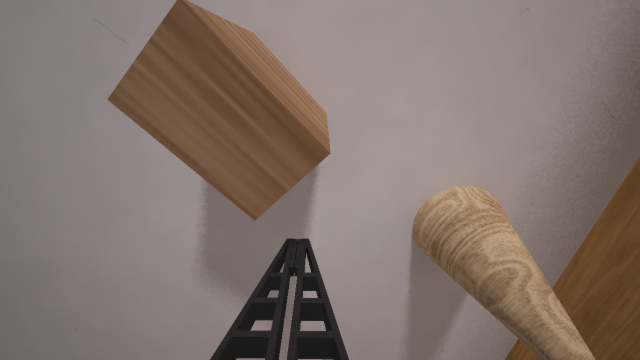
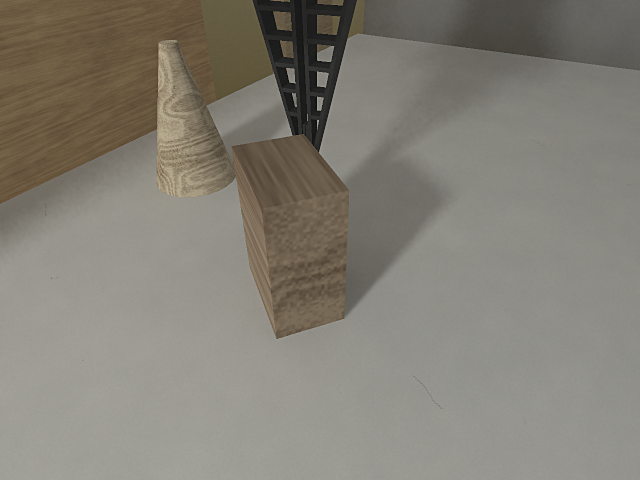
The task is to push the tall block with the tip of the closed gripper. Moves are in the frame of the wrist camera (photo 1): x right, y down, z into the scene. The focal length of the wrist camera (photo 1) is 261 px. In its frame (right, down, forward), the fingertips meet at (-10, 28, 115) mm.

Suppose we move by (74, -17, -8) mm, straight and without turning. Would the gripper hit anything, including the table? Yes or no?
No

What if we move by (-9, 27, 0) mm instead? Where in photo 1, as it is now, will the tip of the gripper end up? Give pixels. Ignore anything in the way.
(278, 304)

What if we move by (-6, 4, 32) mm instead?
(292, 237)
